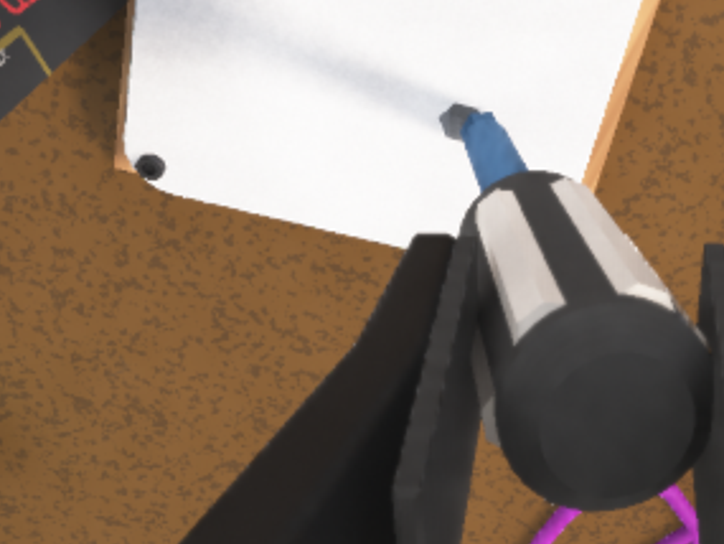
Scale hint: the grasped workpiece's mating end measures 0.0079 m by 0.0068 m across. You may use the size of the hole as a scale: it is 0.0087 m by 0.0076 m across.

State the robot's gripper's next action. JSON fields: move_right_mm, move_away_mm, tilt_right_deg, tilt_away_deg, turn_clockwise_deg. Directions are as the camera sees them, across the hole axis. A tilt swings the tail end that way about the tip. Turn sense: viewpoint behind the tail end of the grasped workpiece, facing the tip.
{"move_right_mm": -3.7, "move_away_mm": 0.1, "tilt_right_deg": -7, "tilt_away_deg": 18, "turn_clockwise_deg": 15}
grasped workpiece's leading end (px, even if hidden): [481, 130]
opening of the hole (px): [462, 123]
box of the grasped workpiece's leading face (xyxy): [463, 114, 498, 146]
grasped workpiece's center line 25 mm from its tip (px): [495, 160]
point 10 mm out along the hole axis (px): [455, 149]
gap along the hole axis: 1 mm
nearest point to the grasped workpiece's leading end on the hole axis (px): [461, 126]
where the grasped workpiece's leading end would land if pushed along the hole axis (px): [482, 127]
